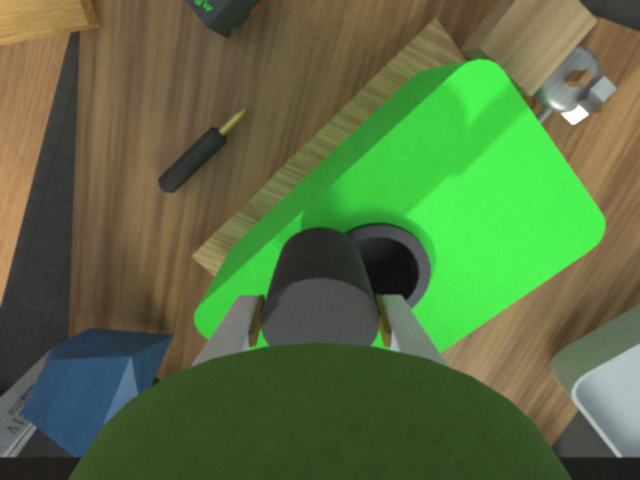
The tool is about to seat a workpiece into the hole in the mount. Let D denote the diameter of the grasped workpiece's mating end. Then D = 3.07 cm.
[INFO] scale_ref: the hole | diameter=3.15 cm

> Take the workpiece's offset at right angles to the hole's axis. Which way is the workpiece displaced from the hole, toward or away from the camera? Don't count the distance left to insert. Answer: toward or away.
toward
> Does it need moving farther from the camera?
Yes.
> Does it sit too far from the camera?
No.
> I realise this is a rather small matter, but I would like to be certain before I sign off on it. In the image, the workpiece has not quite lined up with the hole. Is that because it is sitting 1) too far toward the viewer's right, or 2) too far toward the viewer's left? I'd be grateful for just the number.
2
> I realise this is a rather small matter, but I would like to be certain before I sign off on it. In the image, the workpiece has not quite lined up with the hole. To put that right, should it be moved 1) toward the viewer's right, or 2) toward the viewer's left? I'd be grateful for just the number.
1
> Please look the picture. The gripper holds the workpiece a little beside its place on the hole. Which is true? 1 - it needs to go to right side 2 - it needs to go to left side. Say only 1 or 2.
1
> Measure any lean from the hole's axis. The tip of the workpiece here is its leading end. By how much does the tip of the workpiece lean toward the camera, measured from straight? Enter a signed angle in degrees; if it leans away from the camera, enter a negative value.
9°
